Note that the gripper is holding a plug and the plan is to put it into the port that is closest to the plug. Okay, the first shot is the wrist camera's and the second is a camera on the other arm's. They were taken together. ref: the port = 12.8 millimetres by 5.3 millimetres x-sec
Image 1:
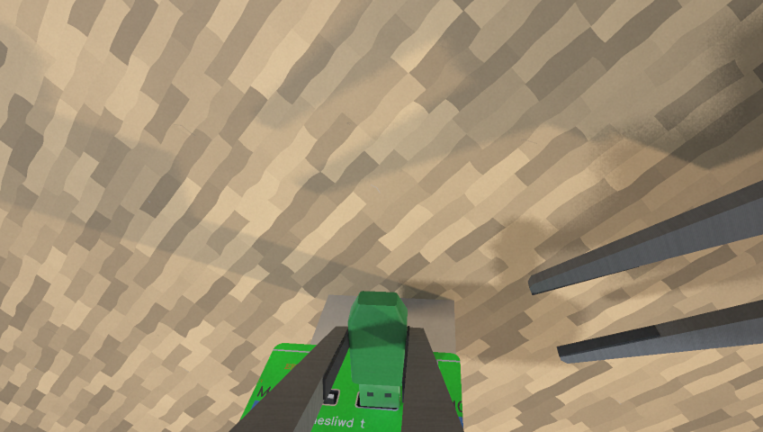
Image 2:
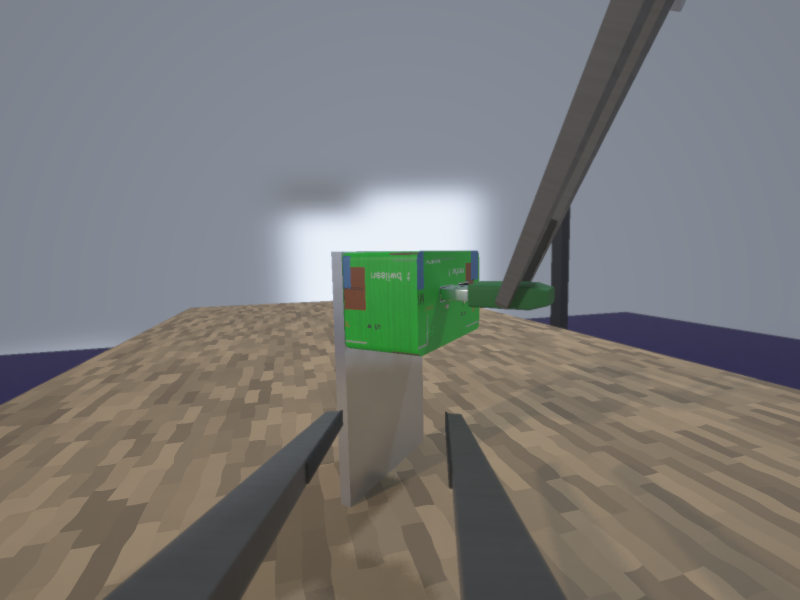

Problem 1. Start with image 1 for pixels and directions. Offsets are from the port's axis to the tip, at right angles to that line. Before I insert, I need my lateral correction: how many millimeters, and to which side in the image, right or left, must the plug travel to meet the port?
1 mm, left
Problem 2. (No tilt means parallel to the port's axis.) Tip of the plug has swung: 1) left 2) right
1
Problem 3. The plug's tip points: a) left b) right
a
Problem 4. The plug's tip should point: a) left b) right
b
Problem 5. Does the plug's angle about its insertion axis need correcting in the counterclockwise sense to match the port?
No.
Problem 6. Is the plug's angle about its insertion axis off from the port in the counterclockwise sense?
Yes.
